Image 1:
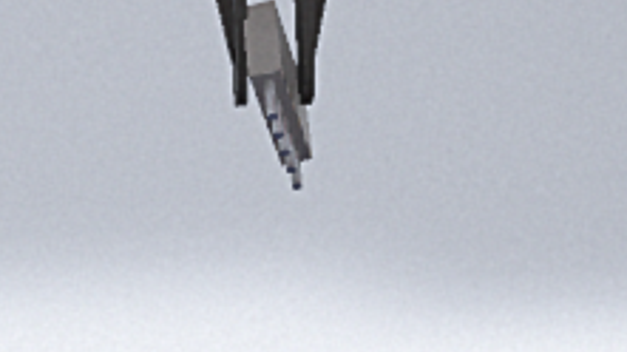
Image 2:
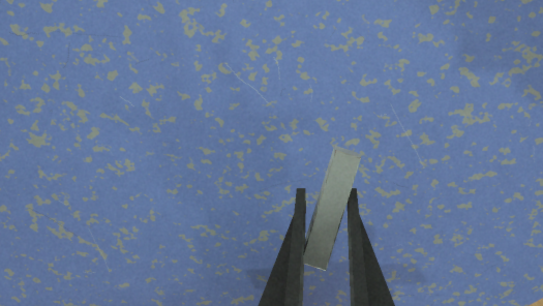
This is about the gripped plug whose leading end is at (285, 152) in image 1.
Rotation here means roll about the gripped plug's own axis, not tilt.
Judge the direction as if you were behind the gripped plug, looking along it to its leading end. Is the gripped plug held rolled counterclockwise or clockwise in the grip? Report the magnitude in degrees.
Clockwise, 17.5°
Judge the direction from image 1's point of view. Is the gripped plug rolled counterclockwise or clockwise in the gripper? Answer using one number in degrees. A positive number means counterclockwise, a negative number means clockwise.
17.5
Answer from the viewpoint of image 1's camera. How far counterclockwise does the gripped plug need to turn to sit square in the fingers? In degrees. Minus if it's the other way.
-17.5
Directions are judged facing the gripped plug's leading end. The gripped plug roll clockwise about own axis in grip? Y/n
No
